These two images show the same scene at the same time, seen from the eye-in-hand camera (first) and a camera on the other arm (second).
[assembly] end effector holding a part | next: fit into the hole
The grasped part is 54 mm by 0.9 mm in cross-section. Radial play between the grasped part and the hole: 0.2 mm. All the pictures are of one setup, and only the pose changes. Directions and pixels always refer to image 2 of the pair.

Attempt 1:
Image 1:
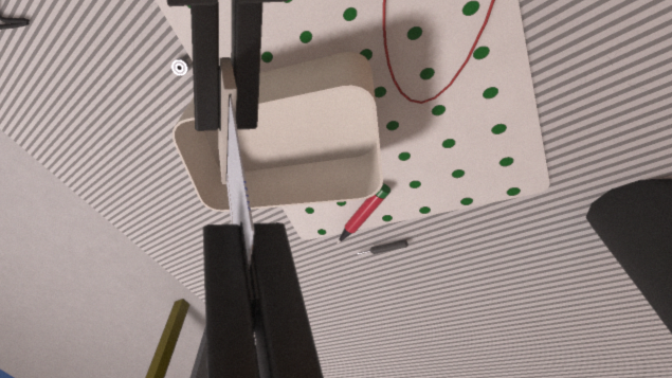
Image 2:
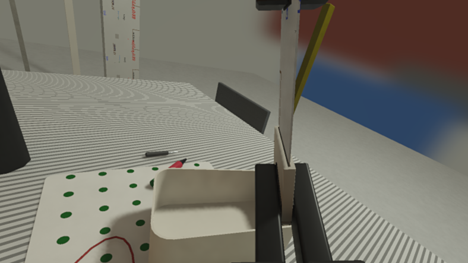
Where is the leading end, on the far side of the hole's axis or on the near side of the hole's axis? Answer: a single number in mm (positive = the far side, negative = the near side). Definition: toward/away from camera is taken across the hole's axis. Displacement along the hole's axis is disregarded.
0.0

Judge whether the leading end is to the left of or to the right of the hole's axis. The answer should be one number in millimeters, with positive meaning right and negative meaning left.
0.0

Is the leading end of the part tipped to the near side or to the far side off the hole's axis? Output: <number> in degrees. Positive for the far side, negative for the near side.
0
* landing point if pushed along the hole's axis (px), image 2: [283, 143]
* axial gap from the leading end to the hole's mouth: 2.3 mm

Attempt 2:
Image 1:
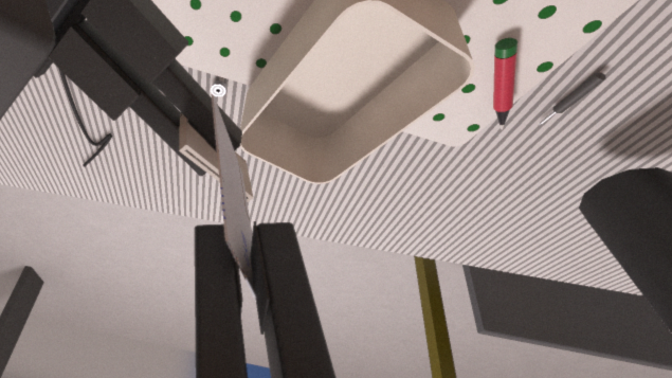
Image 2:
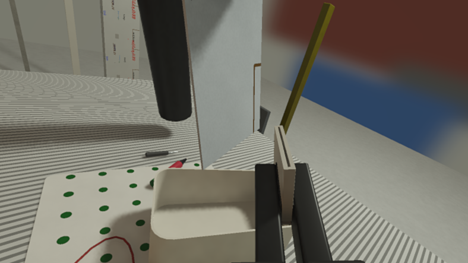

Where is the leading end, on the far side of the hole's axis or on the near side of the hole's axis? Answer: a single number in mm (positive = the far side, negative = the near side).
-22.7

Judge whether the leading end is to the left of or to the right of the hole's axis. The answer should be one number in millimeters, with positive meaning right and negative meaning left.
-25.7

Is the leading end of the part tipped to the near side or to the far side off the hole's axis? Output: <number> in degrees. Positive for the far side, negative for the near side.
-2
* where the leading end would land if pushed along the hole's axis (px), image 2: [237, 162]
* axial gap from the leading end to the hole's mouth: 10.2 mm

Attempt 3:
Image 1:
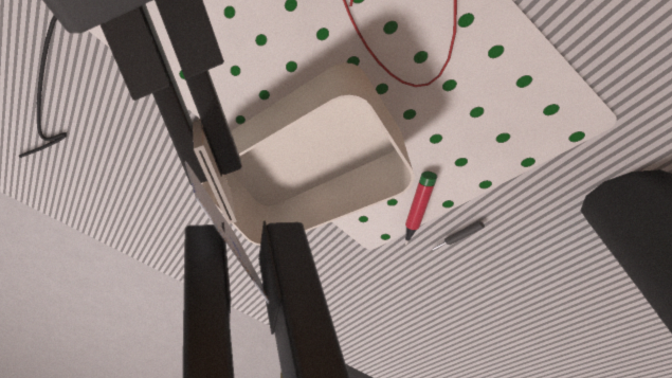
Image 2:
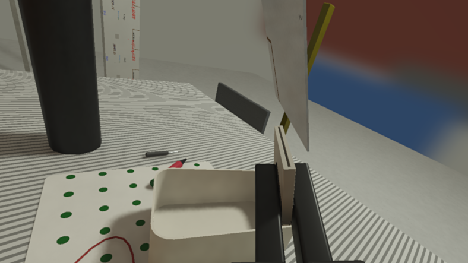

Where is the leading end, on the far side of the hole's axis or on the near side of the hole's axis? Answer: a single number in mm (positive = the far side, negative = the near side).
-2.9

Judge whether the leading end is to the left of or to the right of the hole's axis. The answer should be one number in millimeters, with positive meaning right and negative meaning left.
3.3

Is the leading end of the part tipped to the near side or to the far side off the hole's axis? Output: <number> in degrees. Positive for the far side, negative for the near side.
20
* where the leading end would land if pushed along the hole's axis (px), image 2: [288, 145]
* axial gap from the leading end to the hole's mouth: 16.5 mm
